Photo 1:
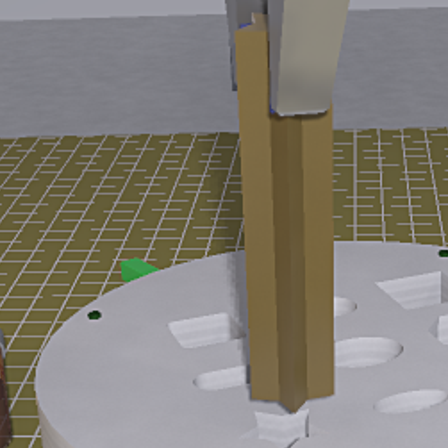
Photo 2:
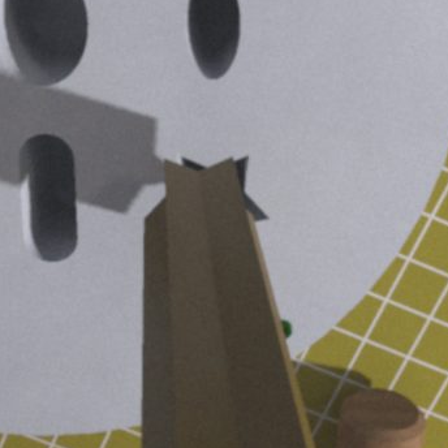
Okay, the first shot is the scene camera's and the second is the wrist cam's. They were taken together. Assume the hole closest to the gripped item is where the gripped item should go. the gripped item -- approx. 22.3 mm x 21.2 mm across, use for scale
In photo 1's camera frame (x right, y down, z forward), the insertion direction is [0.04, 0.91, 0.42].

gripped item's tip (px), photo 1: [292, 389]
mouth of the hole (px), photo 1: [283, 428]
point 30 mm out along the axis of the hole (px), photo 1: [279, 328]
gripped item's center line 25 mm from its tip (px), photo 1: [290, 309]
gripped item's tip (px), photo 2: [198, 200]
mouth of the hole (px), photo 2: [212, 201]
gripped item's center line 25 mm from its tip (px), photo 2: [206, 257]
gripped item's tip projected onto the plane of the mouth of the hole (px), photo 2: [200, 183]
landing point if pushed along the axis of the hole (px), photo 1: [293, 421]
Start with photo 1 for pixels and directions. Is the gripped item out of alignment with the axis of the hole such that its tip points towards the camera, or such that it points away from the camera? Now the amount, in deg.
away, 6°
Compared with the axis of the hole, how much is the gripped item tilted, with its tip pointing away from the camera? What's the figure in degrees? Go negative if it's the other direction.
6
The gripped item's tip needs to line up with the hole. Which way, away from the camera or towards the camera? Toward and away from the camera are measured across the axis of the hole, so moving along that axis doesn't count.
towards
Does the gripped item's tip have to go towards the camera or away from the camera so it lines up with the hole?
towards
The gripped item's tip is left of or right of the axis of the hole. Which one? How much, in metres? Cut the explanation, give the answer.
right, 0.0029 m
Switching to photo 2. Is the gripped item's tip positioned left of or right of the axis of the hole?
left
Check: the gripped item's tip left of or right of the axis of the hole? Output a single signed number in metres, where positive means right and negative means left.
-0.0030
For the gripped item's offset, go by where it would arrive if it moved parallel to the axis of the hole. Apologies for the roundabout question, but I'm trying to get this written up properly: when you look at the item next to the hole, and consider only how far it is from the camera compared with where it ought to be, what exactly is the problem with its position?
It's too close to the camera
